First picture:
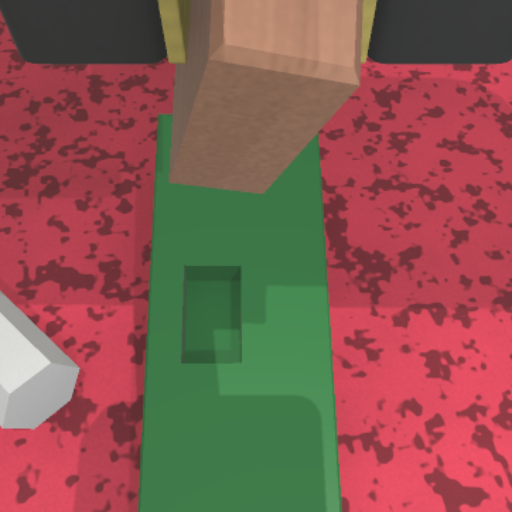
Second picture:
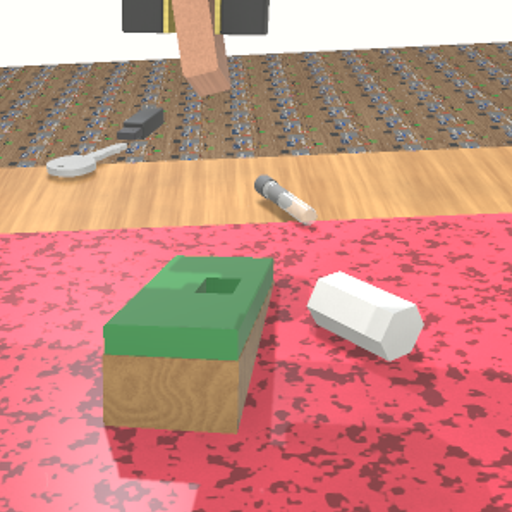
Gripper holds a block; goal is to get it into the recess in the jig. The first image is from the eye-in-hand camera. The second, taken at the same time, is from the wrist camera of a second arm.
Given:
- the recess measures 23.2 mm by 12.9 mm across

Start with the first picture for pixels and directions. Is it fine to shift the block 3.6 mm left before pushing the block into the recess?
Not yet. Tilt the block's tail end 10 degrees left and 19 degrees away from the camera, pivoting on its leading end. Then make that move, and guide it straight in.
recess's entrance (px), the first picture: (212, 312)
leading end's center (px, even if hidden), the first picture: (220, 101)
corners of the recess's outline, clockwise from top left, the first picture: (183, 265), (241, 265), (241, 363), (181, 363)
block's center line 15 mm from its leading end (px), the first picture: (247, 36)
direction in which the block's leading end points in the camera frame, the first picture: [-0.25, 0.04, 0.97]
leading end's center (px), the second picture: (208, 84)
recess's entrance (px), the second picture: (218, 285)
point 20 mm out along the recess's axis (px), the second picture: (219, 226)
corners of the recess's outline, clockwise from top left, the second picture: (206, 277), (241, 278), (232, 294), (194, 292)
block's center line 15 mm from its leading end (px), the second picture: (201, 37)
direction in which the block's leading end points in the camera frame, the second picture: [0.15, 0.99, 0.02]
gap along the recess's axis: 65.0 mm
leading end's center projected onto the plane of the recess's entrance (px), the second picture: (208, 285)
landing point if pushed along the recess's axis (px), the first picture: (228, 313)
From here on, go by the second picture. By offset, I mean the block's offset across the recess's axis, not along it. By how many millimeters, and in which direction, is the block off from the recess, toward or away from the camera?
0.7 mm away from the camera
